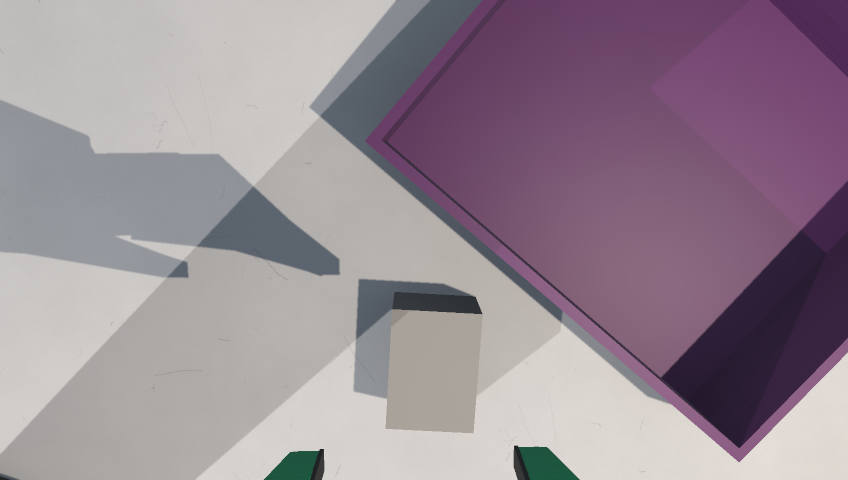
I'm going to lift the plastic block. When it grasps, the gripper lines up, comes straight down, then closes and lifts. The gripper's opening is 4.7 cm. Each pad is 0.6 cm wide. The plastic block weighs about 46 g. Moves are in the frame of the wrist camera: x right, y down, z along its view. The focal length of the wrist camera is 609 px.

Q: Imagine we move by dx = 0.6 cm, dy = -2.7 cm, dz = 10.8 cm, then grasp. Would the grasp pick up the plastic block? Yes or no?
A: Yes

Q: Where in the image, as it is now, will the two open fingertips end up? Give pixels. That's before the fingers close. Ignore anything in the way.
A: [379, 305] and [489, 303]

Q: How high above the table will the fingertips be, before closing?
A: 0.7 cm

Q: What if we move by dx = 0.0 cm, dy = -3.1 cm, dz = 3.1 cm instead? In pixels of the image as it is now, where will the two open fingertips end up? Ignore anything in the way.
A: [341, 317] and [498, 315]

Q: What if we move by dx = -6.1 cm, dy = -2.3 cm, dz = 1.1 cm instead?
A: [100, 358] and [278, 355]

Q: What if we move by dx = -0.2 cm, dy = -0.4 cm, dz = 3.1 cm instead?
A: [334, 409] and [491, 406]

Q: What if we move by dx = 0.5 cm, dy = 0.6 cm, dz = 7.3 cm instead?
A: [369, 403] and [497, 400]
